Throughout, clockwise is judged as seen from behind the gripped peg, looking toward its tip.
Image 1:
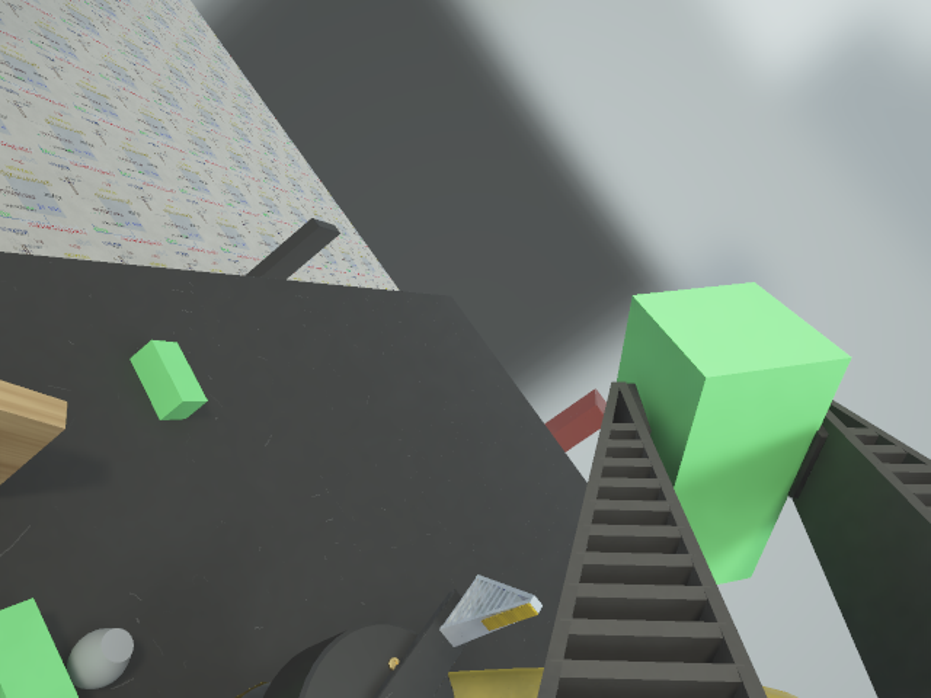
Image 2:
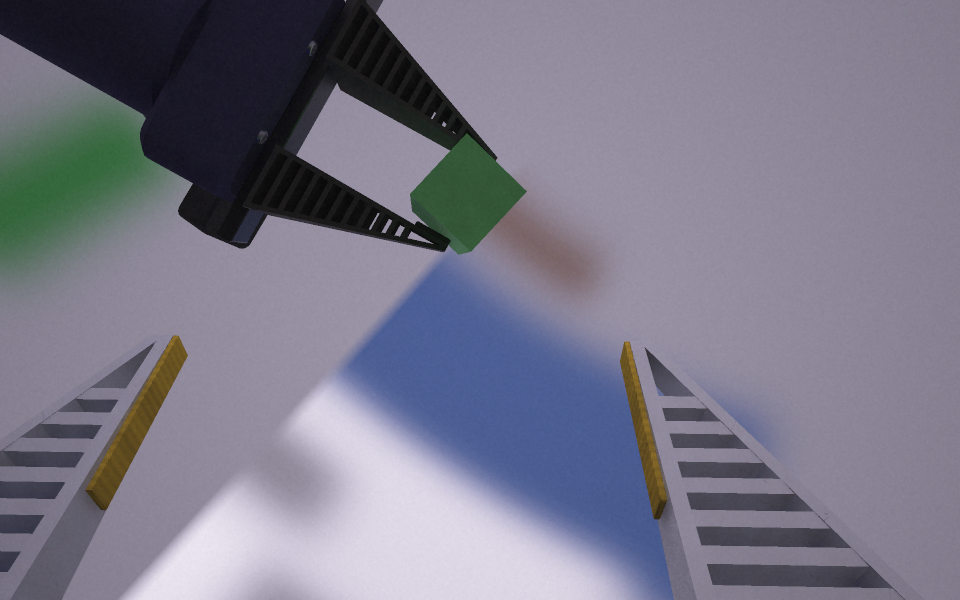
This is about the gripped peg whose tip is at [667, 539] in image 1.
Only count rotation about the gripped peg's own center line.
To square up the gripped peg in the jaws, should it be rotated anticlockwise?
no
